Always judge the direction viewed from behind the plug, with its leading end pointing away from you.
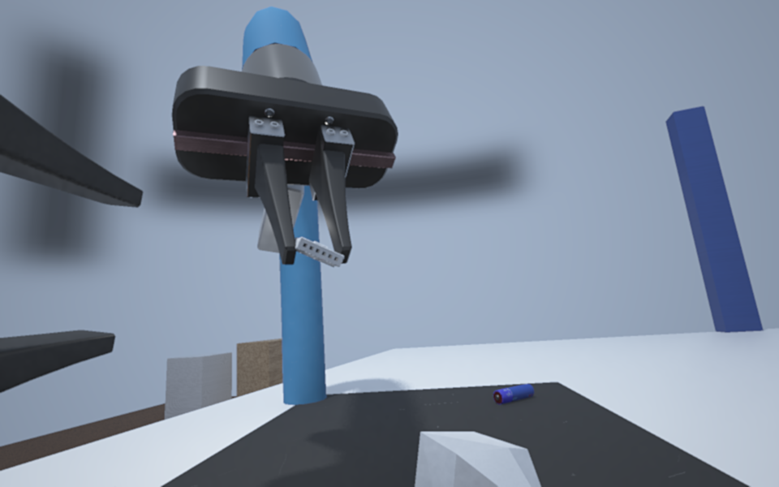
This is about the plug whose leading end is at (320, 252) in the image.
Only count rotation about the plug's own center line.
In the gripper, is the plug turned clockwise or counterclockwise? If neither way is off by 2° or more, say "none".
counterclockwise
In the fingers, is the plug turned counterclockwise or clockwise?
counterclockwise
